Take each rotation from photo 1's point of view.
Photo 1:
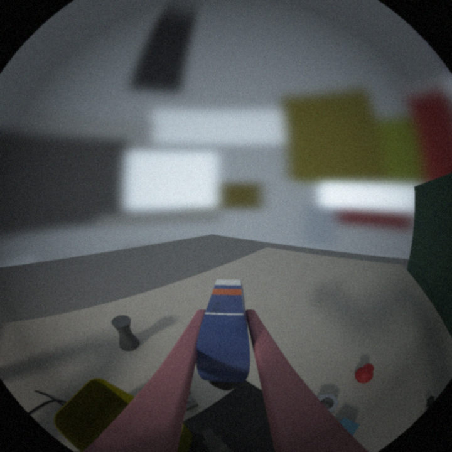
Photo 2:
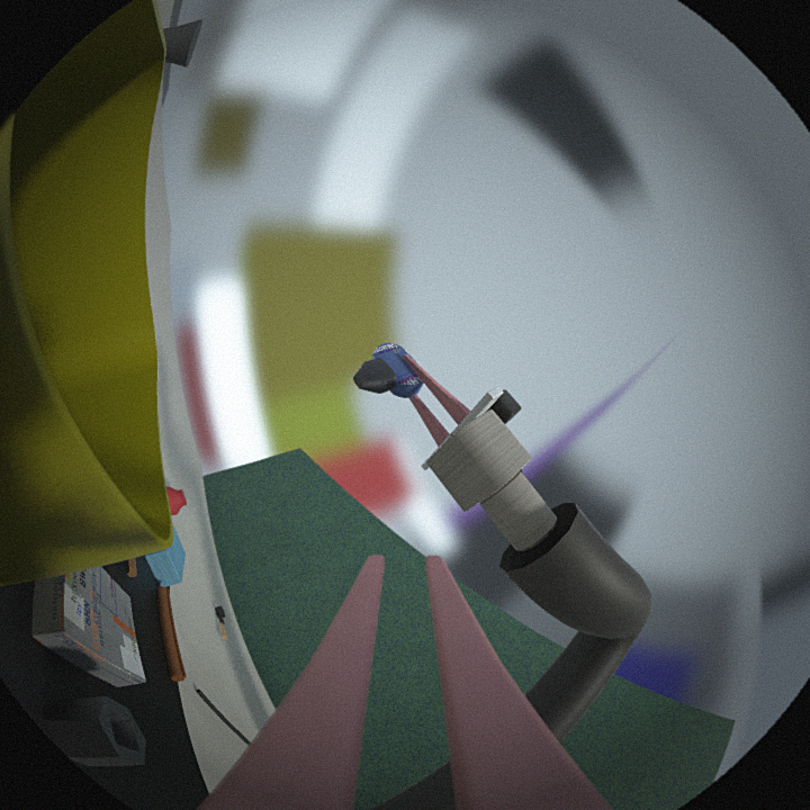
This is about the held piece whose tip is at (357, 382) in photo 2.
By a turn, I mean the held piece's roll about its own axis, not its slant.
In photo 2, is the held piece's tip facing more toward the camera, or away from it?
toward
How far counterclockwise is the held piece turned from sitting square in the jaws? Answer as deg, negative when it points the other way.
-3.2
